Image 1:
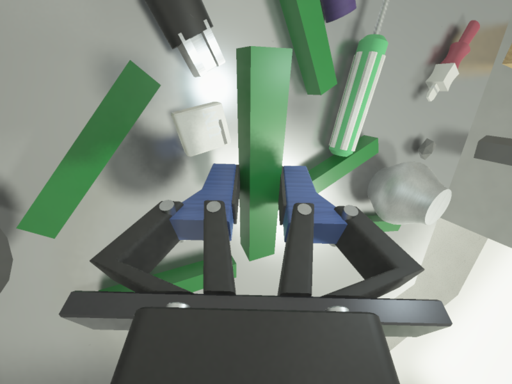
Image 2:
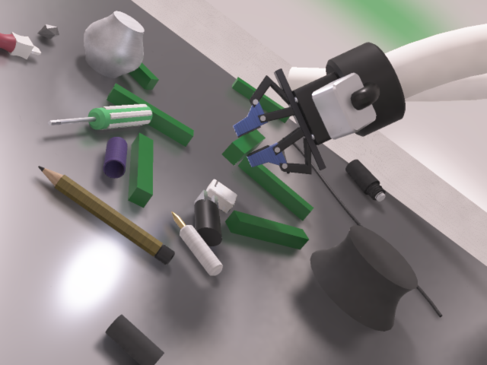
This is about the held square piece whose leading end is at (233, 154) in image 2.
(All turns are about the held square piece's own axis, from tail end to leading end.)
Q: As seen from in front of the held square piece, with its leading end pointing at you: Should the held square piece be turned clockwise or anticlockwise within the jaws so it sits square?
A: clockwise

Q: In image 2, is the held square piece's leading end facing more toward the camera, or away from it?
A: toward

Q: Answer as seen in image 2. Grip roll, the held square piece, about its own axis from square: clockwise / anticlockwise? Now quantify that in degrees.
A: anticlockwise, 23.2°
